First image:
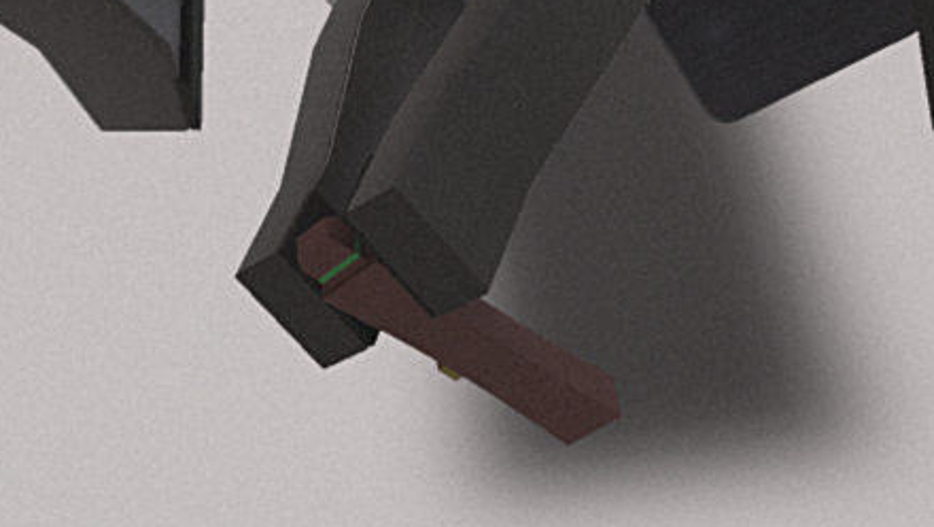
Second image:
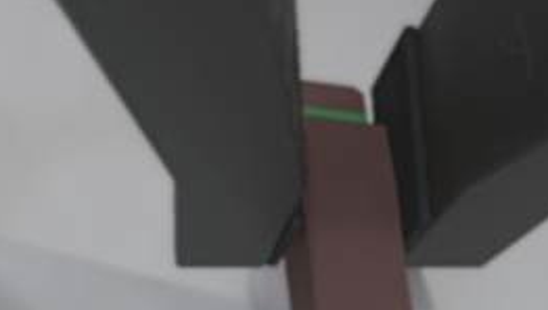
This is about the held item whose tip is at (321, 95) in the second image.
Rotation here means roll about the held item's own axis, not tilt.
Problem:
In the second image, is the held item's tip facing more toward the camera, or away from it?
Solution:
Away
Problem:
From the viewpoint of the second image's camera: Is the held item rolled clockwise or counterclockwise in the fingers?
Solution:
Clockwise
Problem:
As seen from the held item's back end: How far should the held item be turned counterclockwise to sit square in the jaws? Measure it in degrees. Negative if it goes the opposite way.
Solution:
9
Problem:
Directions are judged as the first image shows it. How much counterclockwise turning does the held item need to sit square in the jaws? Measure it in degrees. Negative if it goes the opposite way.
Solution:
-9
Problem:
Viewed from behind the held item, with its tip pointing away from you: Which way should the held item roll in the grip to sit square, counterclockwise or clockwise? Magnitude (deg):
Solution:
9 deg counterclockwise
